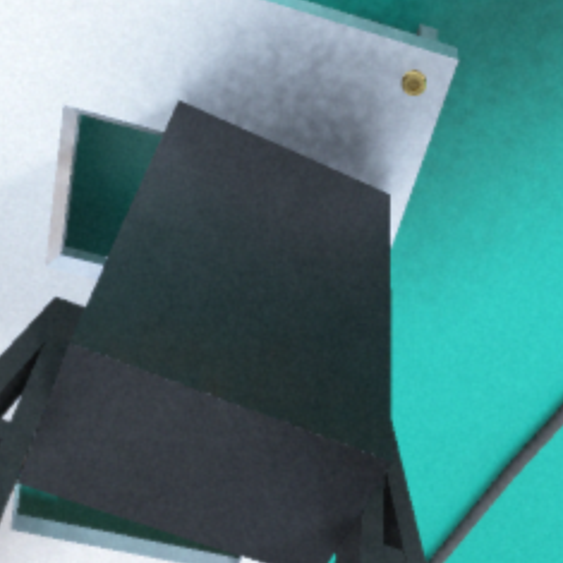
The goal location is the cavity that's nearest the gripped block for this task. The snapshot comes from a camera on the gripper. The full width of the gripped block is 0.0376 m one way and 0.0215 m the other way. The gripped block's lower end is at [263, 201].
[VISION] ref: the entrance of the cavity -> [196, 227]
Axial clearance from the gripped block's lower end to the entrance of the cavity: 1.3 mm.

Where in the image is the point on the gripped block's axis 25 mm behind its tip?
[247, 275]

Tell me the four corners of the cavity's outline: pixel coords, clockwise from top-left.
[74, 118], [342, 192], [301, 322], [57, 261]

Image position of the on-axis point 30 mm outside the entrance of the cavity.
[165, 331]

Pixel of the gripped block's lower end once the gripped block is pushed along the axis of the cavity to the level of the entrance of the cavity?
[263, 198]

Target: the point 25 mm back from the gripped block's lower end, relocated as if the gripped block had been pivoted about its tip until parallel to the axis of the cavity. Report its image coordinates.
[245, 285]

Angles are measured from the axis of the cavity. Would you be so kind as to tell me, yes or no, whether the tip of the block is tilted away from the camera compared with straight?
Yes

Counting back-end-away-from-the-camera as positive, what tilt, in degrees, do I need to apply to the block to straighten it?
4 degrees

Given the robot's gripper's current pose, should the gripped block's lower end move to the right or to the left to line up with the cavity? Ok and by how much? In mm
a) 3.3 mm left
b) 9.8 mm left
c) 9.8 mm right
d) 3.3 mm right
b

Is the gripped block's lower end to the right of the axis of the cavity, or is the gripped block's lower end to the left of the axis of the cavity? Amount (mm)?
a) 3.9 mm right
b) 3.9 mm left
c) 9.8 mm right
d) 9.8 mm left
c

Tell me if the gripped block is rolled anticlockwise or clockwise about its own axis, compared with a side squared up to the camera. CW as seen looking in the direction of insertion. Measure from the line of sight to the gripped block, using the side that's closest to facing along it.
clockwise

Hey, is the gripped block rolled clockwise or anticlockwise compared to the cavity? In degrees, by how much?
9° clockwise

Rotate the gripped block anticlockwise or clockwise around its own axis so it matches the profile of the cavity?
anticlockwise

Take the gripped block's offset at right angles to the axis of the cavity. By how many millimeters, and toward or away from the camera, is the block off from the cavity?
9.4 mm toward the camera.

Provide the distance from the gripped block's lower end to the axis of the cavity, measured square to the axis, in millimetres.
13.6
